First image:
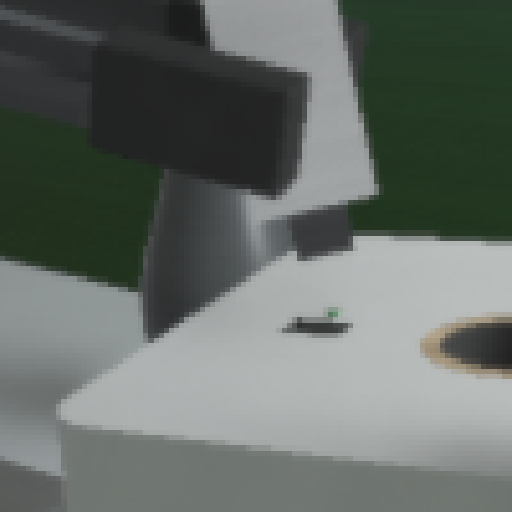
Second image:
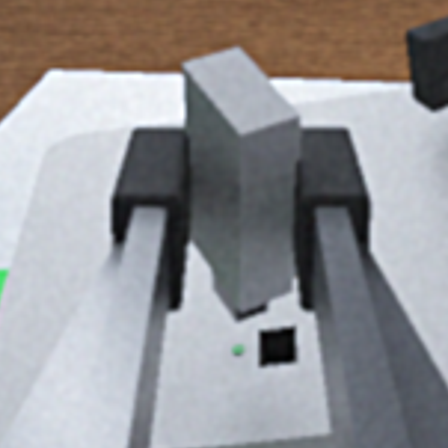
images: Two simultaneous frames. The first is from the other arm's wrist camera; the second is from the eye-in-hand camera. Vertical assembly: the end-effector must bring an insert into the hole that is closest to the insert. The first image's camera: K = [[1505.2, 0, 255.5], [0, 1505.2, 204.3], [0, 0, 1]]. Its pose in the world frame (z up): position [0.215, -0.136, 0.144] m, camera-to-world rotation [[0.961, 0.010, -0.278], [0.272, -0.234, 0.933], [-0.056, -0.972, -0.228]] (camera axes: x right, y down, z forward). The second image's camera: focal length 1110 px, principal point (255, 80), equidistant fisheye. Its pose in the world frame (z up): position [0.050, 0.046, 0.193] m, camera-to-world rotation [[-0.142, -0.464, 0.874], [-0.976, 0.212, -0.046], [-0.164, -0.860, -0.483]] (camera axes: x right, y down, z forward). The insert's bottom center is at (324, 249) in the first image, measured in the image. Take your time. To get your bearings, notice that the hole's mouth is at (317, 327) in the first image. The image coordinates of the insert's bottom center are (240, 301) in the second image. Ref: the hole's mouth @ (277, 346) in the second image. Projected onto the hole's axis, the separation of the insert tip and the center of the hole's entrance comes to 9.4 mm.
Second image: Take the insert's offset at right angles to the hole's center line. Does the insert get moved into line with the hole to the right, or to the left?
right
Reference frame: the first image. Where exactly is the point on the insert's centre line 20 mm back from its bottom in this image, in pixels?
(291, 104)
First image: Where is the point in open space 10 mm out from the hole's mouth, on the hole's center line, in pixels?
(313, 252)
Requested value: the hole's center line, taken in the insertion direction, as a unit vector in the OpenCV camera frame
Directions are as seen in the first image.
[0.06, 0.97, 0.23]
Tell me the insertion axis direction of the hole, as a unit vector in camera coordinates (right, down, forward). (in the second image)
[0.16, 0.86, 0.48]
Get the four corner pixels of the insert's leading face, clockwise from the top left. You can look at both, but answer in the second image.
(211, 290), (243, 278), (269, 312), (236, 325)
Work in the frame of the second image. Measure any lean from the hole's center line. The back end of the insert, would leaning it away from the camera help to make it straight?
Yes
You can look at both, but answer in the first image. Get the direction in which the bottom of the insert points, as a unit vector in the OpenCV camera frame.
[0.22, 0.92, 0.33]
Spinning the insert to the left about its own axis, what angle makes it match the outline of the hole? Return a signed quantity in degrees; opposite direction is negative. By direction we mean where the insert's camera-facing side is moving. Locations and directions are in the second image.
28
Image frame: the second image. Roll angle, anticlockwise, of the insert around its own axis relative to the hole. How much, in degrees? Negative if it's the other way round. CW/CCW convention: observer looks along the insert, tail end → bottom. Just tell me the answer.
28
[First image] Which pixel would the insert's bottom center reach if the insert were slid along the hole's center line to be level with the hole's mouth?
(328, 318)
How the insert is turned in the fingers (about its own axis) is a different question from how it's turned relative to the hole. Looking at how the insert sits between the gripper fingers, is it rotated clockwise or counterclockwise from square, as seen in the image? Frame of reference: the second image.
Counterclockwise
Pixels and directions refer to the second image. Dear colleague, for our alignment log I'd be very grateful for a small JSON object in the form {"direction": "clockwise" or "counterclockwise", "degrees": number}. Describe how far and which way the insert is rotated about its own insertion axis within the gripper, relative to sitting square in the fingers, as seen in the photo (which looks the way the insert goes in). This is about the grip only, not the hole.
{"direction": "counterclockwise", "degrees": 27}
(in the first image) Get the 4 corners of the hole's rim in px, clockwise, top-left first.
(279, 331), (296, 318), (354, 323), (338, 336)
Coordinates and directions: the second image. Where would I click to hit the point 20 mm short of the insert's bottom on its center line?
(239, 193)
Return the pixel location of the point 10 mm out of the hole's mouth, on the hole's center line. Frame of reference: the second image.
(266, 294)
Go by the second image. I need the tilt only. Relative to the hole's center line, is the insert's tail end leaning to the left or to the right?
right
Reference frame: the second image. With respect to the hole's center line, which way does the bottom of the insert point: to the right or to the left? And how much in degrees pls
9° left
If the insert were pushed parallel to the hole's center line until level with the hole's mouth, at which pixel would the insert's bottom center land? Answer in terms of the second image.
(251, 349)
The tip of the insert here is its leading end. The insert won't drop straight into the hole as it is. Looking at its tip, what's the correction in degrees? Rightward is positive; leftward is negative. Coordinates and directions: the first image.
-9°
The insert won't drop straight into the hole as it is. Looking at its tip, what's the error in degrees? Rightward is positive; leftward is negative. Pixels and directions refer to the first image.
+9°
